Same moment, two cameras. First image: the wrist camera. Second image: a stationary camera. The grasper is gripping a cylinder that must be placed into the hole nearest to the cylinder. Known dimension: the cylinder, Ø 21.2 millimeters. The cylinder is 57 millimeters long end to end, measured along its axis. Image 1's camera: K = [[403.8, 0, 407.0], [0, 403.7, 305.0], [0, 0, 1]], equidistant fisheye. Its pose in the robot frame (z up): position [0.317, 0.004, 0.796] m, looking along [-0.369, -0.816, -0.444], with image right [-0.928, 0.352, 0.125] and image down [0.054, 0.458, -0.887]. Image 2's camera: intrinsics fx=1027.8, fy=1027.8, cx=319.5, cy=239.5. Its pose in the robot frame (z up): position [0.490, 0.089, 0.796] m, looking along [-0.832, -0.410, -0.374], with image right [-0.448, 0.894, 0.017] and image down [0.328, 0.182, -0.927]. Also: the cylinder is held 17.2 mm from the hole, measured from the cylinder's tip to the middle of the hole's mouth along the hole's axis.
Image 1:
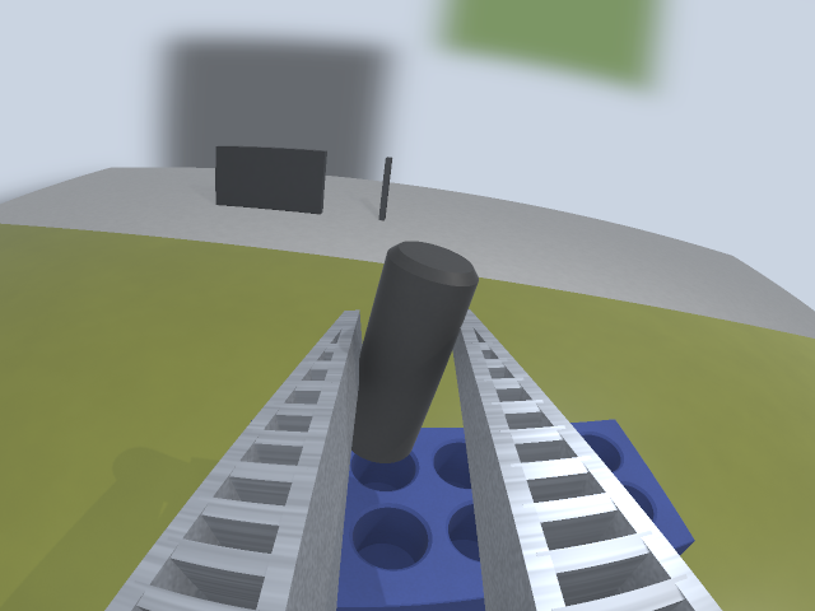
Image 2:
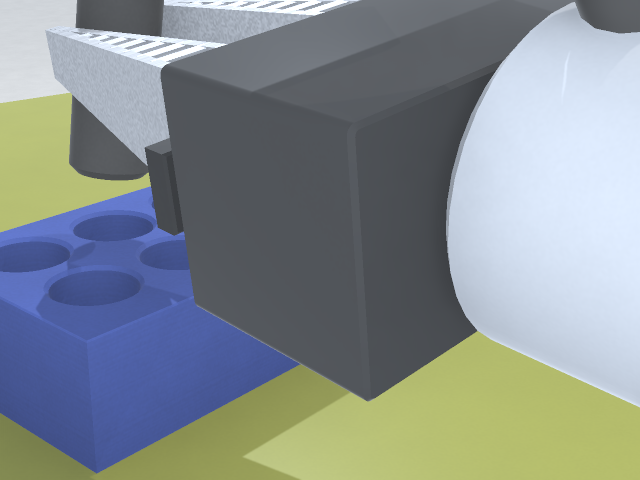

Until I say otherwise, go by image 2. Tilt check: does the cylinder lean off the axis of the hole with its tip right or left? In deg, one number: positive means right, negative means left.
-7

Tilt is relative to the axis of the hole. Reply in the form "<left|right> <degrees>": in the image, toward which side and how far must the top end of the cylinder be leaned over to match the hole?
left 7

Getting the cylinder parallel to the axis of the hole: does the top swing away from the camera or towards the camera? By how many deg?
towards, 5 deg

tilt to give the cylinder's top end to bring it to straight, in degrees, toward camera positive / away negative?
+5°

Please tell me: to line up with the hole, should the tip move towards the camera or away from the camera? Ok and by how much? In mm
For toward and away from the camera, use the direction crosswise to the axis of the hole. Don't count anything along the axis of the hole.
away, 6.9 mm

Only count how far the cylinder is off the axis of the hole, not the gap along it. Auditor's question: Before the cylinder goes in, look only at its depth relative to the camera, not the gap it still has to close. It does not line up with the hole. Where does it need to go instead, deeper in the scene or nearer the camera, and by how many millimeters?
Deeper in the scene, 6.9 mm

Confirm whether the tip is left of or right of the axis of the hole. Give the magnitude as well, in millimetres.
right, 0.1 mm

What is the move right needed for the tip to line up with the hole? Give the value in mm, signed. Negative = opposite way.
-0.1
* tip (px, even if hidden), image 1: (376, 439)
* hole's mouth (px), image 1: (383, 463)
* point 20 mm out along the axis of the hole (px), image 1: (389, 420)
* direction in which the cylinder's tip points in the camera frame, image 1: [-0.27, 0.87, 0.42]
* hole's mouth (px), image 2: (113, 225)
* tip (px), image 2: (110, 172)
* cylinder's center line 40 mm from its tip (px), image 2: (119, 16)
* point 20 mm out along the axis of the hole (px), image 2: (108, 154)
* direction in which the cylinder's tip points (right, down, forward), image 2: [-0.11, 0.96, 0.27]
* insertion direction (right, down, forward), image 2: [-0.02, 0.93, 0.37]
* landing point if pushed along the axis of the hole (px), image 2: (114, 234)
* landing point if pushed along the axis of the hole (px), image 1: (372, 476)

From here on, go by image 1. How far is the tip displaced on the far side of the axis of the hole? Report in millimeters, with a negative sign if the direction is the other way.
-6.1

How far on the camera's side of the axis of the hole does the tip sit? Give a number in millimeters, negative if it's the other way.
6.1
